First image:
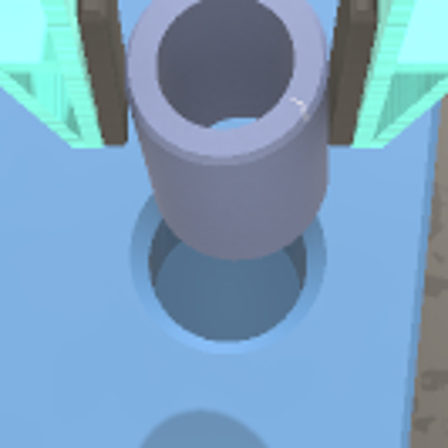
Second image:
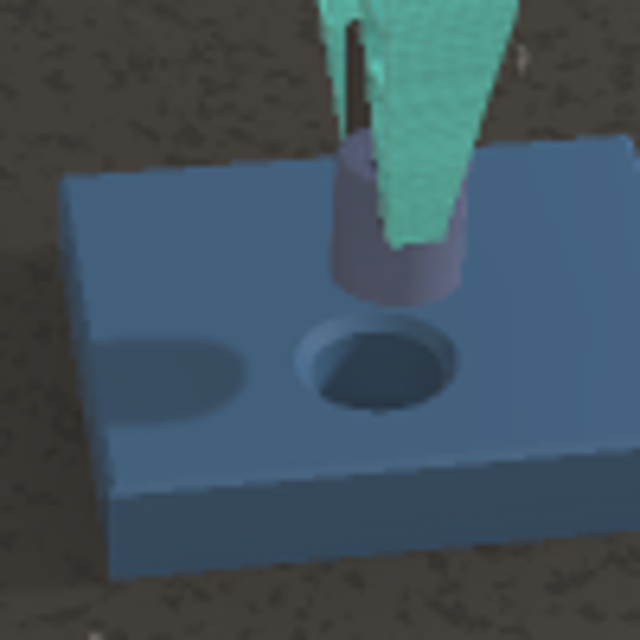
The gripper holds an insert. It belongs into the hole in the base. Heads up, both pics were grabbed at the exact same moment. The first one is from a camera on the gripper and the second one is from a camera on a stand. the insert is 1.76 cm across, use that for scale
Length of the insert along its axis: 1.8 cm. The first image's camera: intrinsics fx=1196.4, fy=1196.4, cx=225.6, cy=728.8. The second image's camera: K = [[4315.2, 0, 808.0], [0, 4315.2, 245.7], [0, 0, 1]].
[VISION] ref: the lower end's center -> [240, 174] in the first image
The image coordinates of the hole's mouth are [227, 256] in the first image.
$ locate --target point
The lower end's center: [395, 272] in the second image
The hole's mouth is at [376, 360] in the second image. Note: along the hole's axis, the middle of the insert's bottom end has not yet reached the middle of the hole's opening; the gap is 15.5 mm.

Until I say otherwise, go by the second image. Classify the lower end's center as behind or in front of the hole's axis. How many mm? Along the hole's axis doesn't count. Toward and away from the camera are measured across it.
0.7 mm in front
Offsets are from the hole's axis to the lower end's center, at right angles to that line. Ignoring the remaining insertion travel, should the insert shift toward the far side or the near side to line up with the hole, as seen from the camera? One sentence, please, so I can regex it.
It should shift toward the far side.
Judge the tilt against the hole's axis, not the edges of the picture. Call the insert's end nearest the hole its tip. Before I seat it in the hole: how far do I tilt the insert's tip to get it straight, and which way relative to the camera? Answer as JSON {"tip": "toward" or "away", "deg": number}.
{"tip": "away", "deg": 6}
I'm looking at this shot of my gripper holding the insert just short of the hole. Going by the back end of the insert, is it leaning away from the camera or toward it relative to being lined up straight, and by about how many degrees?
Away from the camera, 6°
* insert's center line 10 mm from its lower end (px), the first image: [232, 116]
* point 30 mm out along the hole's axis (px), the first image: [228, 120]
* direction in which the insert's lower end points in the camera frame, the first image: [0.08, 0.06, 0.99]
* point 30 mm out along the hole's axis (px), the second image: [379, 180]
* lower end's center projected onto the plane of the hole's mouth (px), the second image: [393, 364]
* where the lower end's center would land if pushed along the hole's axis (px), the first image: [238, 238]
